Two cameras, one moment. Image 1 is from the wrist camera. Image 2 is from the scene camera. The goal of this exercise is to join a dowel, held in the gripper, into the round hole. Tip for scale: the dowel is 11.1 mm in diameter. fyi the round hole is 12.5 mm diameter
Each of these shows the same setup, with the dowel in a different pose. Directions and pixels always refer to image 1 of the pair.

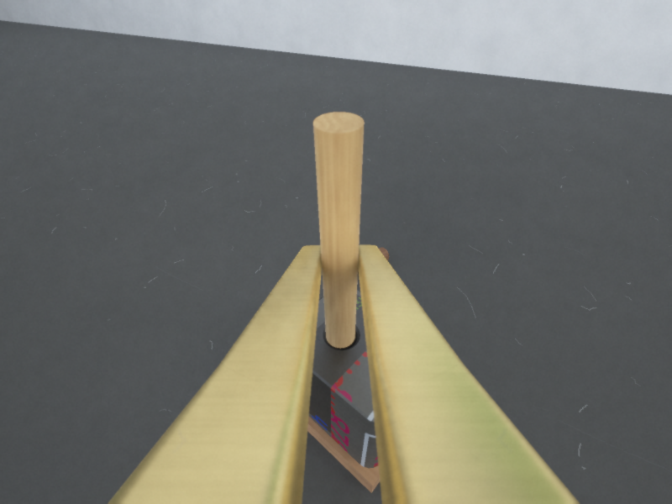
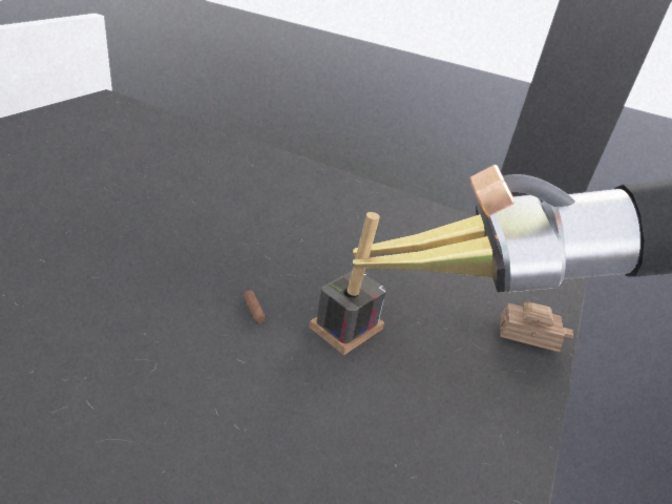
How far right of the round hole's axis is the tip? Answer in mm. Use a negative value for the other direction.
0
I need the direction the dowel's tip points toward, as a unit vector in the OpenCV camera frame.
[0.01, 0.73, 0.69]

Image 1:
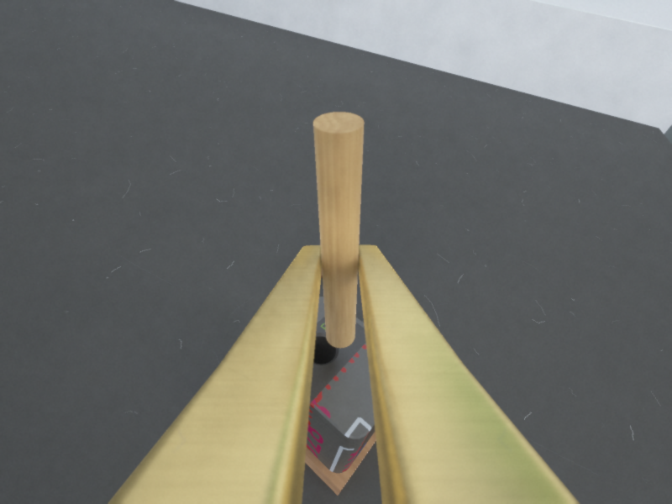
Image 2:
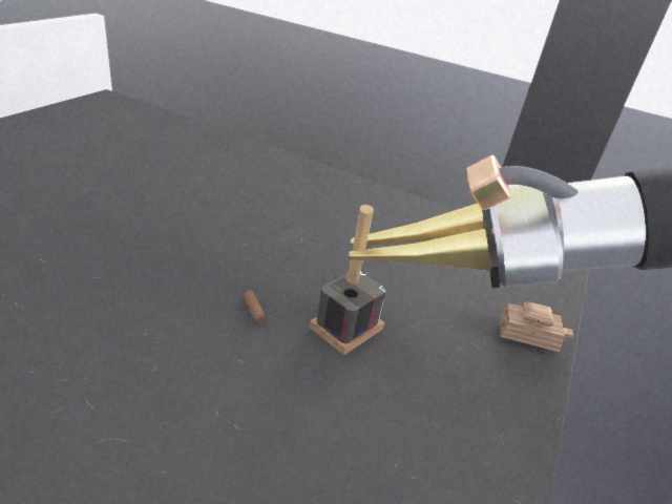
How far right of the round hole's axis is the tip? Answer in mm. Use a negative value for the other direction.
6
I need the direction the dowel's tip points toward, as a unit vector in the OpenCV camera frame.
[0.01, 0.73, 0.69]
